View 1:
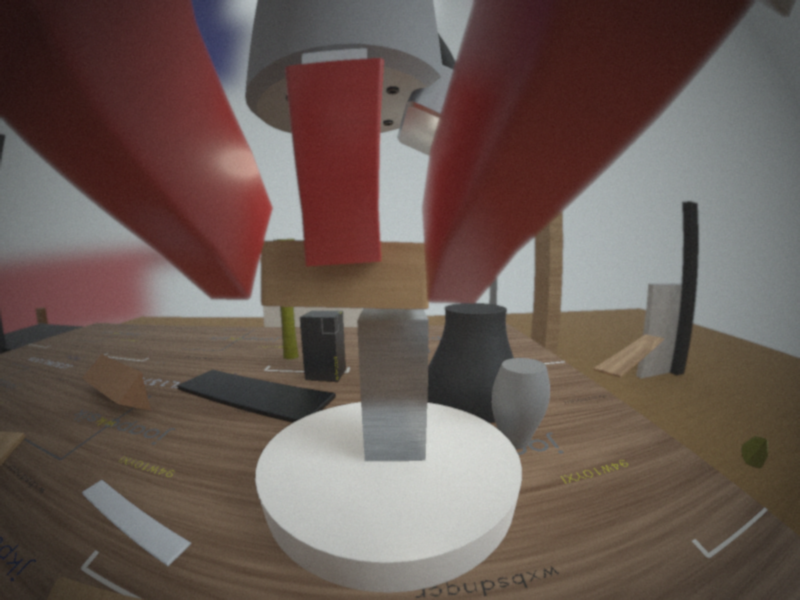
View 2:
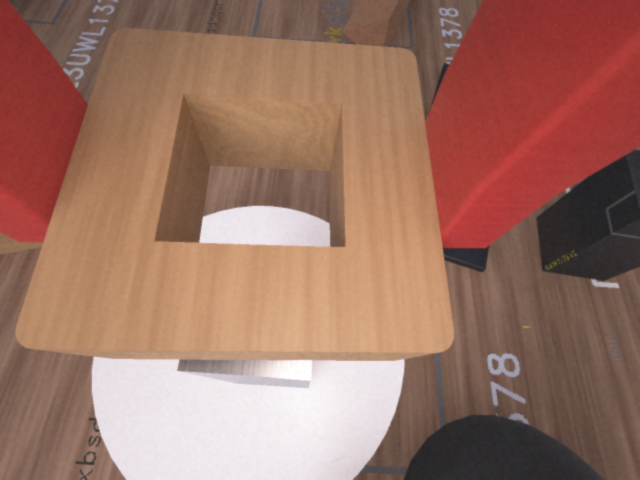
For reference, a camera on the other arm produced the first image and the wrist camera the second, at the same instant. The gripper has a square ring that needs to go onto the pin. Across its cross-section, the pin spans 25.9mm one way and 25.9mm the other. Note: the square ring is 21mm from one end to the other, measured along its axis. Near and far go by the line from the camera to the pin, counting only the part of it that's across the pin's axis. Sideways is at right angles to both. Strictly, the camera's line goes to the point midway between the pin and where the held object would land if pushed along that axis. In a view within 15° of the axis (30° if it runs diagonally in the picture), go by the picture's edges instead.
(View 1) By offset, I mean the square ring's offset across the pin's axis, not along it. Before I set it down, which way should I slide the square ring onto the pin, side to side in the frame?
Right
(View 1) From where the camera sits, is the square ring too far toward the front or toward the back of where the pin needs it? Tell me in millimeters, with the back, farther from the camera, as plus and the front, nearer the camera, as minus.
+2 mm
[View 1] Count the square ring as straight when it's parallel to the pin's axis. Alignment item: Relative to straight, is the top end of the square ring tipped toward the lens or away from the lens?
The top end is tipped 3° away from the lens.
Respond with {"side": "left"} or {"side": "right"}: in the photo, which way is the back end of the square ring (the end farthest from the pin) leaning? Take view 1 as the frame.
{"side": "right"}
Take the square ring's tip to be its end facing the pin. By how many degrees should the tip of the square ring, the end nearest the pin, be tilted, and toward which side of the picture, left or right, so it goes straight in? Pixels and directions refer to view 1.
3° to the right
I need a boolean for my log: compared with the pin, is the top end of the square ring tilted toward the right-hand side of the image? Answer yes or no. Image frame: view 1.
yes
